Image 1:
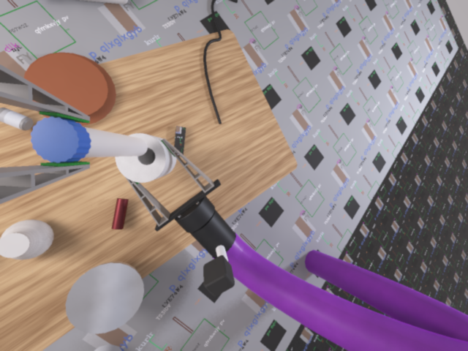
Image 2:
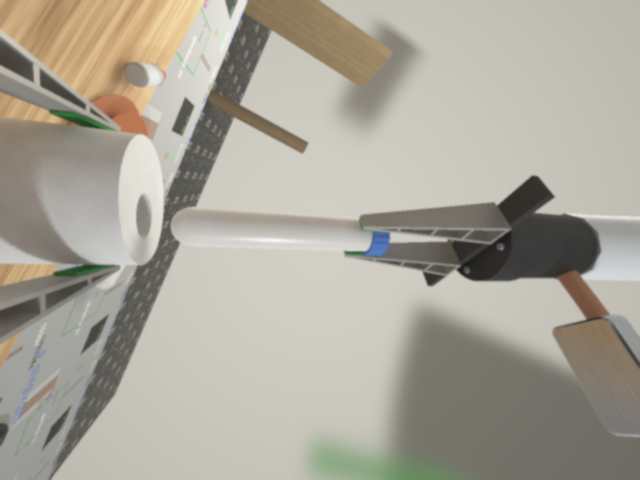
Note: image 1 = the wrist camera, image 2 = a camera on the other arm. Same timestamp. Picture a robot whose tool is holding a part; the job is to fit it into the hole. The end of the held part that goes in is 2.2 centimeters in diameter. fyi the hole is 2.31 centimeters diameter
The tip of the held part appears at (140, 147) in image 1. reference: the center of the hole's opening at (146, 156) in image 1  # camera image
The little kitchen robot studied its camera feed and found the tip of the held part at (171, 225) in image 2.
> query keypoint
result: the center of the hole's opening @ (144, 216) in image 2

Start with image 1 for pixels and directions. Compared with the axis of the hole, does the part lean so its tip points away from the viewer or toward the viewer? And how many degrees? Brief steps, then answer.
If it were straight, the part would be seen about 21° from end-on
It's seen about 21° from end-on
Its rear end leans 21 - 21 = 0°
=> 0 degrees

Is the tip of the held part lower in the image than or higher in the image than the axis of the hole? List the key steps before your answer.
Tip at (140, 147), hole at (146, 156)
Gap along the axis ≈ 10.1 mm
Pushed straight in, it lands at (144, 147)
Its miss has a component of 8.8 px toward the top of the picture
Scale that way ≈ 0.77 px/mm
Offset = 8.8 / 0.77 = 11.4 mm
=> Higher

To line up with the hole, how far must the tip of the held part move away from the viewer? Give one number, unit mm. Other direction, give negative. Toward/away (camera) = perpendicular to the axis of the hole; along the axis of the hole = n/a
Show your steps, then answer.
Image 1: tip at (140, 147), hole at (146, 156)
Image 2: tip at (171, 225), hole at (144, 216)
Let g be the gap along the axis, d the offset away from image 1's camera, and s the offset downward in image 1
s ≈ -11.4 mm
In image 1 it looks 5.3 mm out along the axis: 0.34 g + 0.94 d + 0.06 s = 5.3
In image 2 it looks 12.8 mm out along the axis: 0.96 g + 0.17 d - 0.24 s = 12.8
Solving: g = 10.0 mm, d = 2.8 mm
=> -2.8

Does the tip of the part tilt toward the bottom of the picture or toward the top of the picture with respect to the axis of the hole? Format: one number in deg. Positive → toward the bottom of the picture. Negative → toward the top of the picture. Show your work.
Tip at (140, 147)
50 mm back along its center line: (120, 145)
If it were straight, that would be at (120, 145)
The difference has a component of 0.0 px toward the top of the picture
At about 1.01 px/mm, that's 0.0 / 1.01 = 0.0 mm
Its rear end leans asin(0.0 / 50) = 0° that way
=> 0
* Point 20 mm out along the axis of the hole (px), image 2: (187, 218)
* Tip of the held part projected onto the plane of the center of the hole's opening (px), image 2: (151, 224)

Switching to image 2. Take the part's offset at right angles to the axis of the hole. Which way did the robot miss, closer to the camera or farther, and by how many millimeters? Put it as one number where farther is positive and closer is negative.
+10.9 mm
